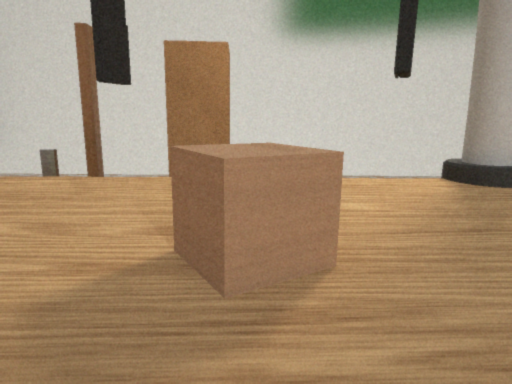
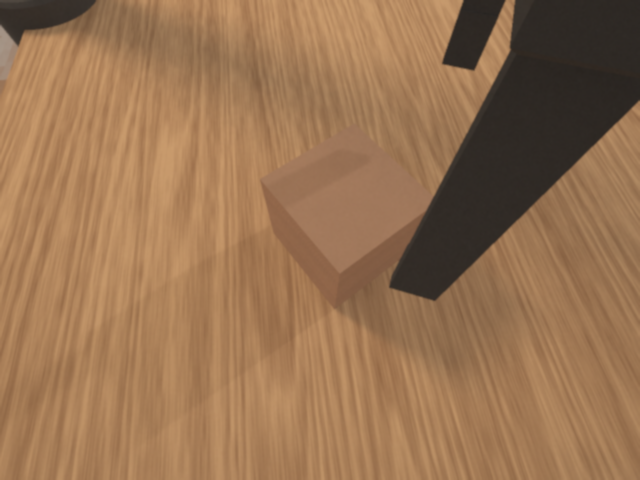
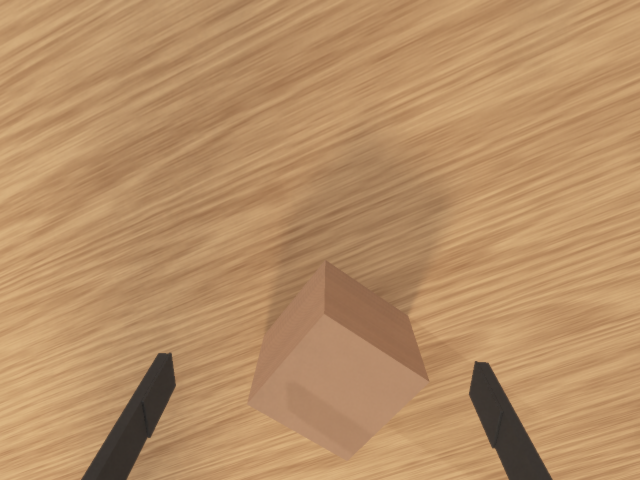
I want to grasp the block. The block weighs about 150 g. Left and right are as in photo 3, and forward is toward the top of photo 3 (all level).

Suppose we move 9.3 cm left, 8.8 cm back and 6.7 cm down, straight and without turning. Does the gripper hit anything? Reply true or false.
true

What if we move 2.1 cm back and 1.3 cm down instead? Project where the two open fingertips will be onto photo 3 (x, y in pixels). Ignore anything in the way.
(191, 391) and (454, 399)

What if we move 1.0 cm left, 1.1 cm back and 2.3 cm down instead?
(173, 354) and (426, 361)

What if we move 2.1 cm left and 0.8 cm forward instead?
(109, 348) and (411, 356)

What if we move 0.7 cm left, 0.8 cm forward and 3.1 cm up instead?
(105, 419) and (483, 430)

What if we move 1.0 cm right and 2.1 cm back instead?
(207, 415) and (491, 423)

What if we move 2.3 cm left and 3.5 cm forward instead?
(87, 278) and (412, 286)
